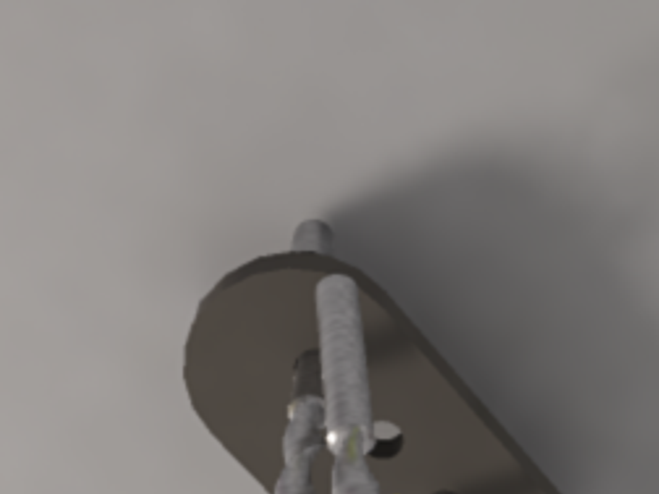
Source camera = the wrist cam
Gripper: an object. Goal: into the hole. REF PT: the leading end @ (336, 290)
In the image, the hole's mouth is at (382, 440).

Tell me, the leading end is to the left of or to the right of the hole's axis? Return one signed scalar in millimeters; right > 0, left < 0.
-7.1
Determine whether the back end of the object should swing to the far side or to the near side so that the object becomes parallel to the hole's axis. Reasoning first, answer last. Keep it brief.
If it were straight, the object would be seen about 24° from end-on
It's seen about 36° from end-on
Its back end leans 36 - 24 = 12° to the far side, so its leading end points to the near side
Answer: near side
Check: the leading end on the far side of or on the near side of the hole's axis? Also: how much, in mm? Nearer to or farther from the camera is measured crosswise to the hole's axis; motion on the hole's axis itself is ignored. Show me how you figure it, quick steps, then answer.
Leading end at (336, 290), hole at (382, 440)
Gap along the axis ≈ 7.4 mm
Pushed straight in, it lands at (340, 263)
Its miss has a component of 171.1 px to the near side
Scale that way ≈ 7.69 px/mm
Offset = 171.1 / 7.69 = 22.2 mm
Answer: 22.2 mm to the near side
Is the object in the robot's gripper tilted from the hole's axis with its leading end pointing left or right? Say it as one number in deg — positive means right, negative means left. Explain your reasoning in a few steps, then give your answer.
Leading end at (336, 290)
30 mm back along its center line: (354, 468)
If it were straight, that would be at (318, 417)
The difference has a component of 40.8 px right
At about 10.32 px/mm, that's 40.8 / 10.32 = 4.0 mm
Its back end leans asin(4.0 / 30) = 8° that way, so its leading end points left
Answer: -8
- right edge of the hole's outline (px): (403, 442)
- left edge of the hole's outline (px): (360, 438)
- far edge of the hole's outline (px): (380, 459)
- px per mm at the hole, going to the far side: 7.3
